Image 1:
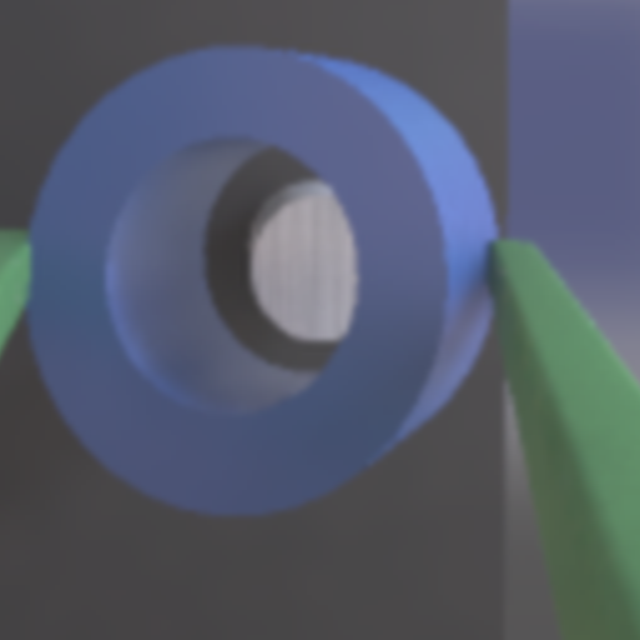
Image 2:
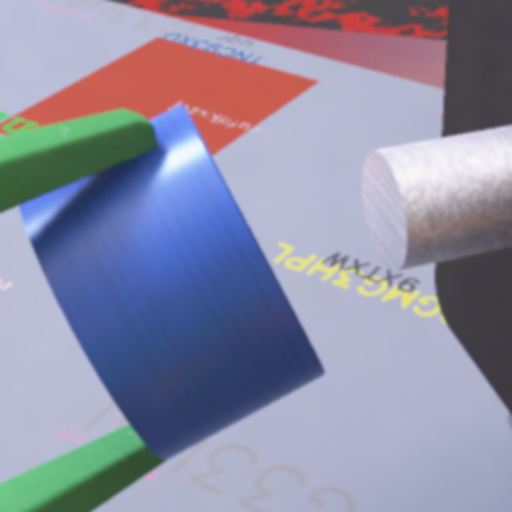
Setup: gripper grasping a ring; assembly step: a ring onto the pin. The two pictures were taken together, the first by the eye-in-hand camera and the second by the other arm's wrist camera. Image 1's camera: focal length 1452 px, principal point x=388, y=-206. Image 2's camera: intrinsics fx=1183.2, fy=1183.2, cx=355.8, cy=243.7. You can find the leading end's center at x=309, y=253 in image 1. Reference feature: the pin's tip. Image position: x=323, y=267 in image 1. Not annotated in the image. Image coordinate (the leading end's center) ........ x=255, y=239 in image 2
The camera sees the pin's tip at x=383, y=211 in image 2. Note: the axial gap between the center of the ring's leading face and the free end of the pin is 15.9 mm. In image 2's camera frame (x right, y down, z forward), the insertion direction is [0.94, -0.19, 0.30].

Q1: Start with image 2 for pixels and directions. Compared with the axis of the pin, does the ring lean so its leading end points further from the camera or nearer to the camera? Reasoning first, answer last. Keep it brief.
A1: If it were straight, the ring would be seen about 77° from end-on
It's seen about 90° from end-on
Its back end leans 90 - 77 = 13° further from the camera, so its leading end points nearer to the camera
Answer: nearer
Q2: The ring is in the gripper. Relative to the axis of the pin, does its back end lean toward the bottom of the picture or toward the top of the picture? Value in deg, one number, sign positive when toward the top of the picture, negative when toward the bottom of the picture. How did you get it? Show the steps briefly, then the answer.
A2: Leading end at x=255, y=239
20 mm back along its center line: x=109, y=316
If it were straight, that would be at x=92, y=271
The difference has a component of 47.7 px toward the bottom of the picture
At about 8.32 px/mm, that's 47.7 / 8.32 = 5.7 mm
Its back end leans asin(5.7 / 20) = 17° that way, so its leading end points toward the top of the picture
Answer: -17
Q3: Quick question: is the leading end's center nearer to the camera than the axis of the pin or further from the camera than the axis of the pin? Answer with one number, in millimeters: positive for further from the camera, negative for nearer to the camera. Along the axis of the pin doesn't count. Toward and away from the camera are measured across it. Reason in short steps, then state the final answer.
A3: Leading end at x=255, y=239, pin at x=383, y=211
Gap along the axis ≈ 15.9 mm
Pushed straight on, it lands at x=375, y=215
Its miss has a component of 9.2 px further from the camera
Scale that way ≈ 2.54 px/mm
Offset = 9.2 / 2.54 = 3.6 mm
Answer: 3.6
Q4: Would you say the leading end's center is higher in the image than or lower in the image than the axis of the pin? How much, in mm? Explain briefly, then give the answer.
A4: Leading end at x=255, y=239, pin at x=383, y=211
Gap along the axis ≈ 15.9 mm
Pushed straight on, it lands at x=375, y=215
Its miss has a component of 2.6 px toward the bottom of the picture
Scale that way ≈ 7.95 px/mm
Offset = 2.6 / 7.95 = 0.3 mm
Answer: lower, 0.3 mm
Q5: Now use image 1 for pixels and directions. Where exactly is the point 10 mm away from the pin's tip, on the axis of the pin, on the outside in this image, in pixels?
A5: x=328, y=277
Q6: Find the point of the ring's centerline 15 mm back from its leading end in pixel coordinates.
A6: x=256, y=265
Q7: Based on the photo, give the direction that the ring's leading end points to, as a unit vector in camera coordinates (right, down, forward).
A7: [0.26, 0.22, 0.94]
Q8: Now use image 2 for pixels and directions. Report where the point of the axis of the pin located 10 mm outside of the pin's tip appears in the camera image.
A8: x=307, y=226
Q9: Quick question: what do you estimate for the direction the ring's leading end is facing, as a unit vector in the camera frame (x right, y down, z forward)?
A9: [0.88, -0.47, 0.08]
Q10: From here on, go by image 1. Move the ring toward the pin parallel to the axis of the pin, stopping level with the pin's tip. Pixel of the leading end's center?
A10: x=302, y=239
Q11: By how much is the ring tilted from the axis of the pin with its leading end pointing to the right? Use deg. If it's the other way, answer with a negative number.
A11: 20
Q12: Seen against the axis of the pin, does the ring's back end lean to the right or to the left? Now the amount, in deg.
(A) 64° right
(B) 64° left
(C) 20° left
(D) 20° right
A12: C
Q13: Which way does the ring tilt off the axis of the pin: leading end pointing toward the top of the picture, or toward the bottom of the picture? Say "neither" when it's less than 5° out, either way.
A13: neither
